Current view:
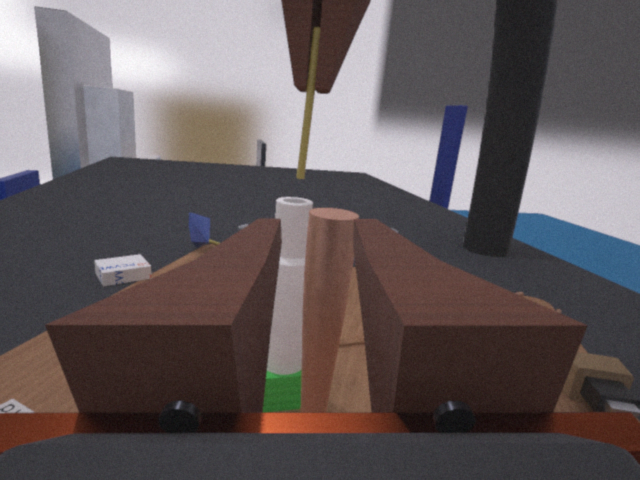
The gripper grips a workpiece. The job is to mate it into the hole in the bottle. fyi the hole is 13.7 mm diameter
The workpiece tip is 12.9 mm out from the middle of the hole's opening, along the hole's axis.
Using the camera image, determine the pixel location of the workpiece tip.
[300, 178]
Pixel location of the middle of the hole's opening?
[294, 200]
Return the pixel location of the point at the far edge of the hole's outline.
[295, 198]
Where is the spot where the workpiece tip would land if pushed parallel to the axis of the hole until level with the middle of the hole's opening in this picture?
[298, 201]
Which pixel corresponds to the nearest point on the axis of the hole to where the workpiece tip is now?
[296, 178]
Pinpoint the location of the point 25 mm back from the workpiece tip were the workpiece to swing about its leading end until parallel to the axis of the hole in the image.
[303, 132]
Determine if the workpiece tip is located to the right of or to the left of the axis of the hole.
right
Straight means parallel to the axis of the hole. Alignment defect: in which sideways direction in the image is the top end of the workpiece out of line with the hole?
Right
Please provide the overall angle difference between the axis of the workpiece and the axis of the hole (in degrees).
3.8
